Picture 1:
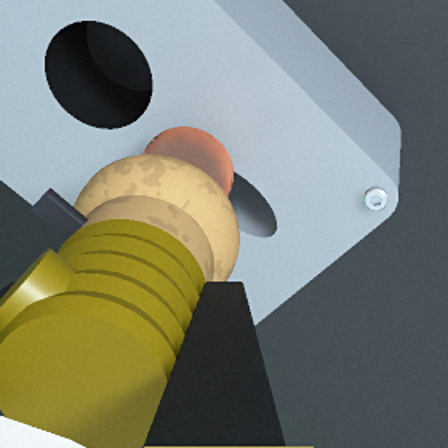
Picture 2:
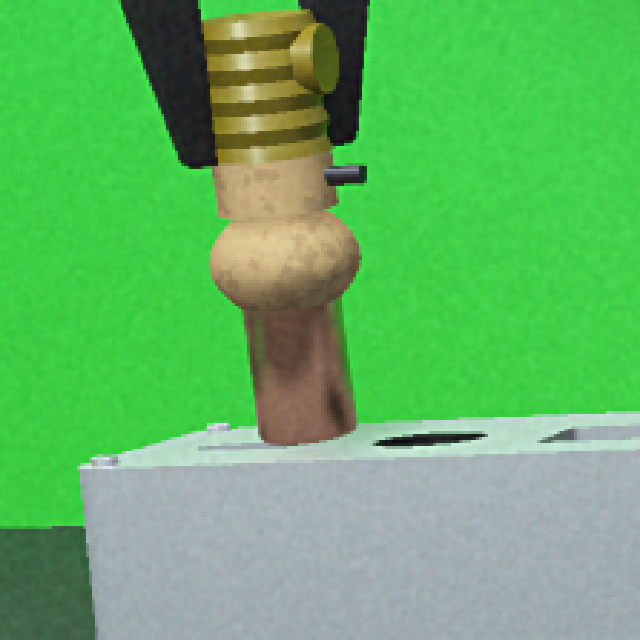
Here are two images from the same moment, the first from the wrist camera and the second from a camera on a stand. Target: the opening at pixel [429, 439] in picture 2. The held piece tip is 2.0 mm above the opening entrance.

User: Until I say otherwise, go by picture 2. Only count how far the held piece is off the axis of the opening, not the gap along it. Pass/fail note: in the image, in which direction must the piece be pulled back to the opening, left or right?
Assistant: Right

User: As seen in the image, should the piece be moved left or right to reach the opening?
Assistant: Right

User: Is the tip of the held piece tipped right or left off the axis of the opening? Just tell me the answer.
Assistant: right

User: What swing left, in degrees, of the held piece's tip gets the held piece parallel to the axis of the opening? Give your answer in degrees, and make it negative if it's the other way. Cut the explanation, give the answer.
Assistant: 2.4

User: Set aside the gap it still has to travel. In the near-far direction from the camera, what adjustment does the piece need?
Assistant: Move it nearer the camera.

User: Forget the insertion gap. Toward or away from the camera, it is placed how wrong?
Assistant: Too far away from the camera

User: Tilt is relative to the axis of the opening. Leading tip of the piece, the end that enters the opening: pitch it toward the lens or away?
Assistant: Toward the lens
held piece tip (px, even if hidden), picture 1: [188, 170]
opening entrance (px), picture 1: [98, 77]
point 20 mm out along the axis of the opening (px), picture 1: [63, 110]
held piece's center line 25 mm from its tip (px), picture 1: [167, 213]
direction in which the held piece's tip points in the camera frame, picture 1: [0.00, -0.48, 0.88]
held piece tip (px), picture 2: [309, 433]
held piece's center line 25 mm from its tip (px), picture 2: [292, 312]
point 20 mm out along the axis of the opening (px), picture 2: [421, 339]
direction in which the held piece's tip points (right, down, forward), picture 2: [0.09, 0.96, 0.28]
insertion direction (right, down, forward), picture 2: [0.07, 0.98, 0.16]
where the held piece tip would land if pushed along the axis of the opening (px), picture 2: [309, 443]
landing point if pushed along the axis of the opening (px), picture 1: [190, 166]
